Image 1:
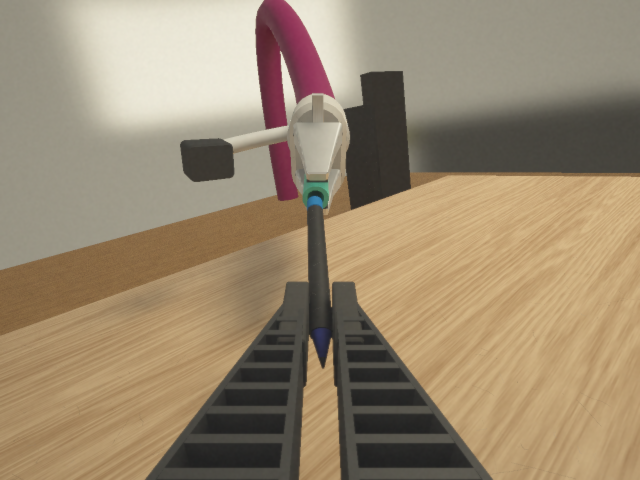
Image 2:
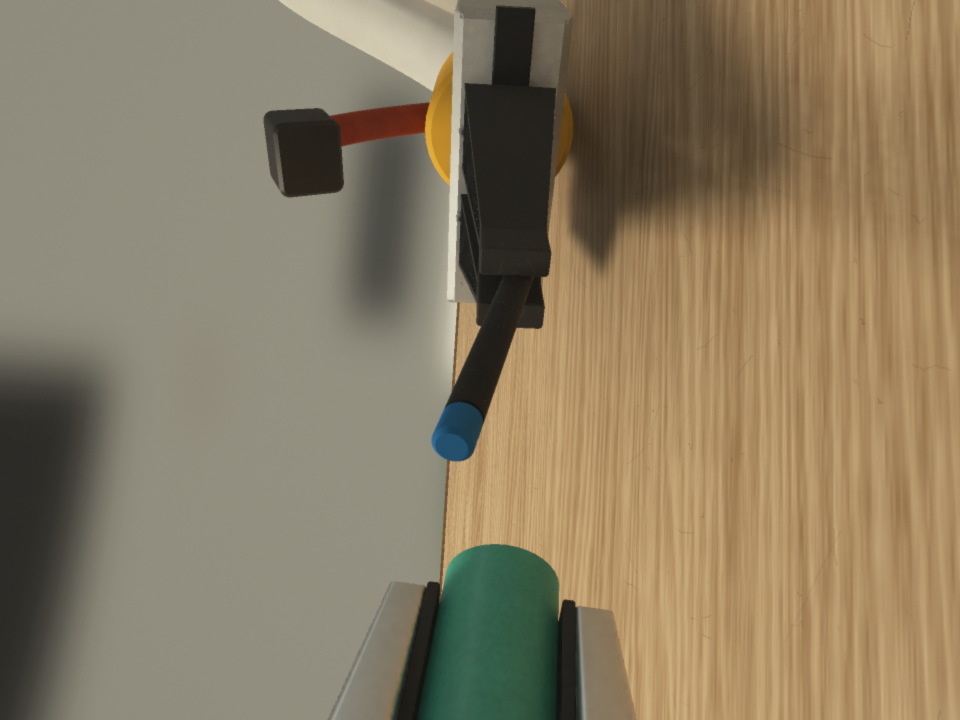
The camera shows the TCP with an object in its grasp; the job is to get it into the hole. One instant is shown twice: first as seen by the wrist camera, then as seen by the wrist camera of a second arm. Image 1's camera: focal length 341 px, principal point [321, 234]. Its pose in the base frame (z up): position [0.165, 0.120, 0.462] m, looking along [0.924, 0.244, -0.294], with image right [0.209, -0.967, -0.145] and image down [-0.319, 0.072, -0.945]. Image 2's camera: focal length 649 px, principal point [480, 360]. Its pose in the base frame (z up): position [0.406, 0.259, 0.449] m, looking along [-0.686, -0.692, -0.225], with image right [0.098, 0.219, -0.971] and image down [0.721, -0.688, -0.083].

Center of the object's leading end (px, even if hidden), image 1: [314, 201]
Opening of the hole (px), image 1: [315, 198]
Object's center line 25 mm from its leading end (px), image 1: [316, 229]
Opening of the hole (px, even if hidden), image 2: [501, 583]
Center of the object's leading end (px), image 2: [451, 447]
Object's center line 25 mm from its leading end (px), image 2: [479, 375]
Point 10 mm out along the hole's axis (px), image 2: [507, 530]
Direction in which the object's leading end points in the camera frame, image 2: [-0.21, 0.50, -0.84]
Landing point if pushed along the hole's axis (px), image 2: [422, 571]
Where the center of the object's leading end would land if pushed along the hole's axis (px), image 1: [315, 180]
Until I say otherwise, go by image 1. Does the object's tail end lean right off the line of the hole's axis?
Yes
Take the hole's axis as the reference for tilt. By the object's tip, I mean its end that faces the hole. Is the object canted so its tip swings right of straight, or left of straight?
Left
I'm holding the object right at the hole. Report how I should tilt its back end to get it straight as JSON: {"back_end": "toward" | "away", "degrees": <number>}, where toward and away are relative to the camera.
{"back_end": "toward", "degrees": 5.1}
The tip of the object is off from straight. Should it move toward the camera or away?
away
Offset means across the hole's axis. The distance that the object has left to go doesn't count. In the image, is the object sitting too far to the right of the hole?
No
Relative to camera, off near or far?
Near
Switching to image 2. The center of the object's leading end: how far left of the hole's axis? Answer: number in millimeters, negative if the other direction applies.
11.7
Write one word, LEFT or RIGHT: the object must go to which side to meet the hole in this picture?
RIGHT
